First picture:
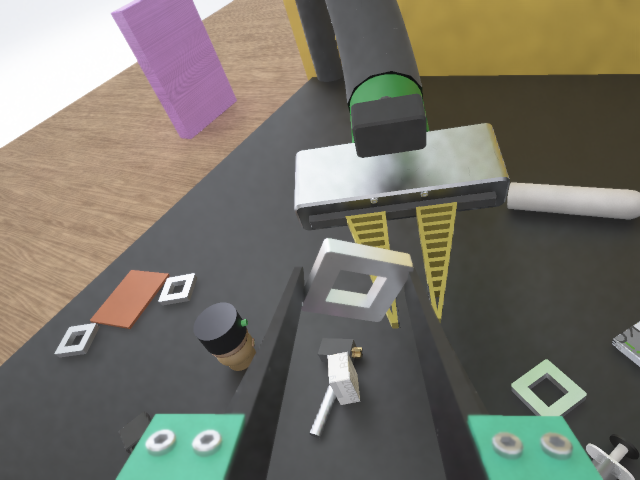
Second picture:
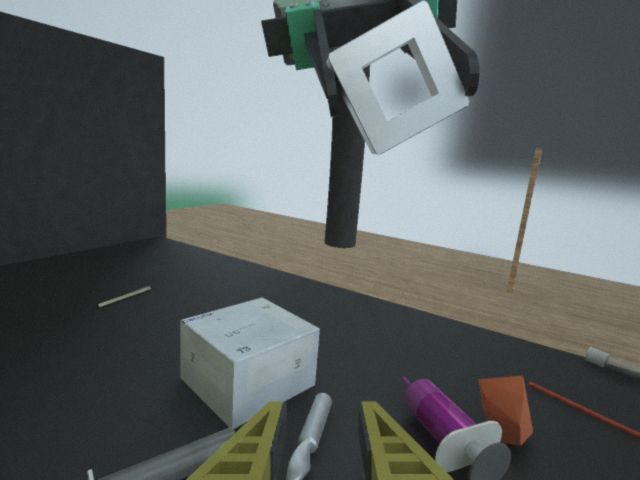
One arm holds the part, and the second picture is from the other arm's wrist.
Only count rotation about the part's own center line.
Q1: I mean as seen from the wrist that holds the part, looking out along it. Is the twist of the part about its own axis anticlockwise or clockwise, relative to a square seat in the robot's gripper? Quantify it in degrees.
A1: clockwise, 20°
